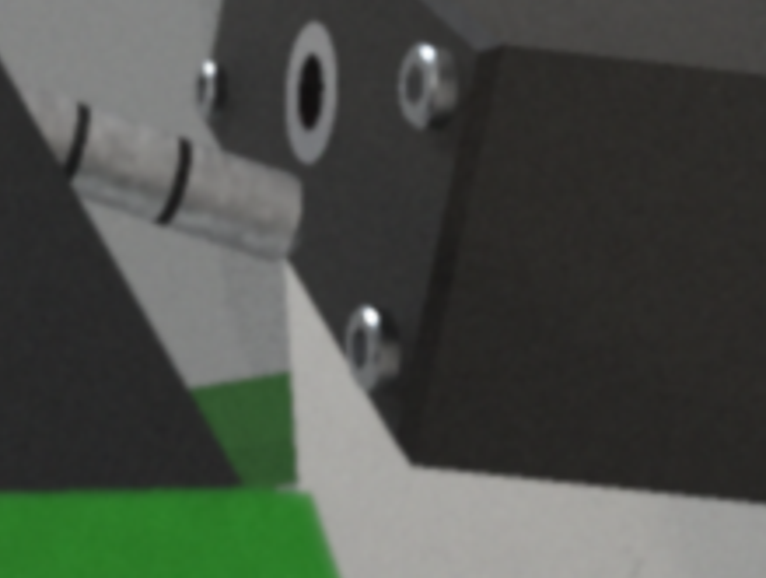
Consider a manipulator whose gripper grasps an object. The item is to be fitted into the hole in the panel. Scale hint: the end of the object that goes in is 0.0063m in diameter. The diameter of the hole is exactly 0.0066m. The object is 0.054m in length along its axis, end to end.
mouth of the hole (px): [310, 92]
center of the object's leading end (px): [295, 223]
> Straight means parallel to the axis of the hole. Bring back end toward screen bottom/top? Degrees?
Toward screen bottom, 12°
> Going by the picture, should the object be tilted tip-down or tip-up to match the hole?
tip-up
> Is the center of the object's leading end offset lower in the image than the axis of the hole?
yes
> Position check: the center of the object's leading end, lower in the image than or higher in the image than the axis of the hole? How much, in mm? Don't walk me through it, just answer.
lower, 10.0 mm
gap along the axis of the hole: 8.0 mm
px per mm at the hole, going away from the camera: 4.2
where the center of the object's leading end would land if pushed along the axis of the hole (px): [405, 235]
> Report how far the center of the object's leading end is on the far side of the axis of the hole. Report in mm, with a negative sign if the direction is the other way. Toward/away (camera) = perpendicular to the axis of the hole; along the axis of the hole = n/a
-20.3
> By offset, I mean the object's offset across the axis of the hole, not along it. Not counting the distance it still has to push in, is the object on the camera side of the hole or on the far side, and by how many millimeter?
On the camera side, 20.3 mm.
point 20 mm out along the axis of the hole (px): [78, 65]
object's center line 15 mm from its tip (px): [94, 155]
